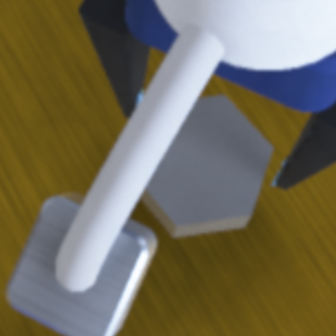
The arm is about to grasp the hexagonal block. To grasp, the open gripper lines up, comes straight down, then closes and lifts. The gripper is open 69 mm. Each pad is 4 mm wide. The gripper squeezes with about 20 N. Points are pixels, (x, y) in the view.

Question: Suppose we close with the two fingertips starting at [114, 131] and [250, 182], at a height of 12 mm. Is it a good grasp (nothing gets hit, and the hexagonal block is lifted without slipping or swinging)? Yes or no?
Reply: No
